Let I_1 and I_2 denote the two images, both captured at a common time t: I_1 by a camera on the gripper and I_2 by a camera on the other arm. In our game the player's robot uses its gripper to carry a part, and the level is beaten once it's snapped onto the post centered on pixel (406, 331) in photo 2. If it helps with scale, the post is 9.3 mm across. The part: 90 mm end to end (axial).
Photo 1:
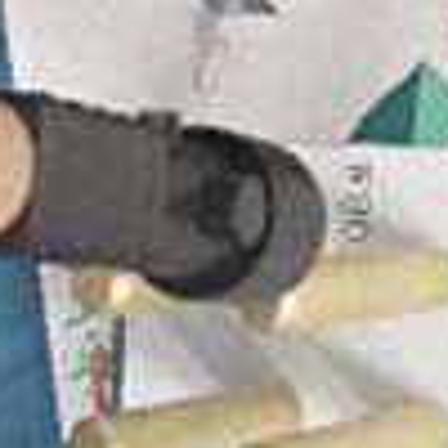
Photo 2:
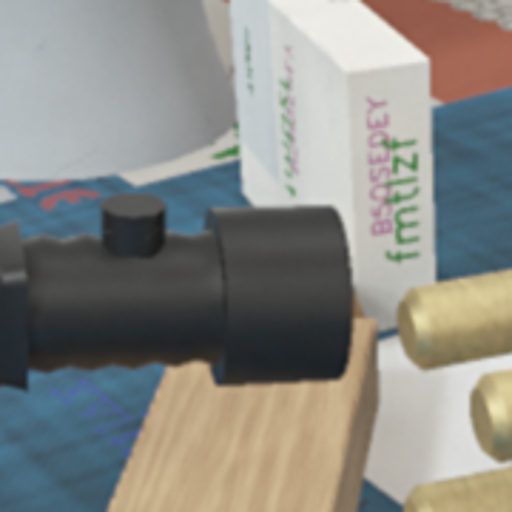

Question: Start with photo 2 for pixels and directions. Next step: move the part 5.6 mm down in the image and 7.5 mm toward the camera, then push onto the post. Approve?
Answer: Not yet. Swing the part's back end 8 deg down in the image and 4 deg toward the camera, pivoting on its leading end. Then make that move, and push it straight on.
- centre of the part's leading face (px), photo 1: (249, 222)
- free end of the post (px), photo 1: (258, 297)
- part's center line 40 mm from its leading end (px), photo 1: (69, 187)
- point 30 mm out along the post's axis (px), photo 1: (110, 313)
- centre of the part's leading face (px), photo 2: (336, 293)
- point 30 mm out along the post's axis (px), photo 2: (139, 381)
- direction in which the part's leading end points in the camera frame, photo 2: [0.97, -0.05, 0.25]
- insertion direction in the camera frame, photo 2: [0.93, -0.18, 0.31]
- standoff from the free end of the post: 5.1 mm
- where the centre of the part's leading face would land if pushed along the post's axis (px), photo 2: (378, 285)
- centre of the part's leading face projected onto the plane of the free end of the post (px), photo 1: (272, 221)
